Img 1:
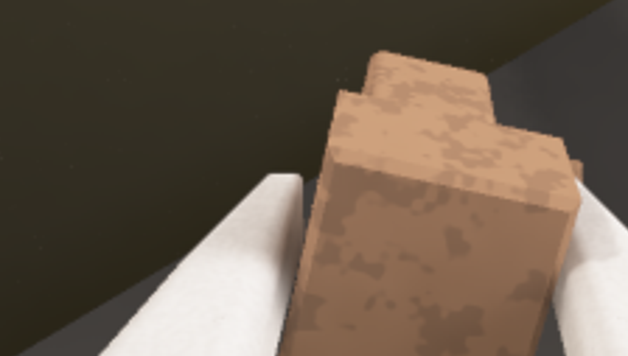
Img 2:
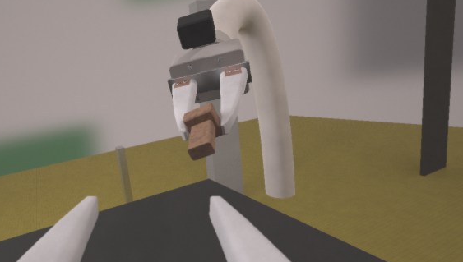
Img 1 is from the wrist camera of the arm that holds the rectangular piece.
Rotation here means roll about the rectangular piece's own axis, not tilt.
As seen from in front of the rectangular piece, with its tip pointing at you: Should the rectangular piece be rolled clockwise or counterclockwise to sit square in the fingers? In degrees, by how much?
Clockwise, 13 degrees
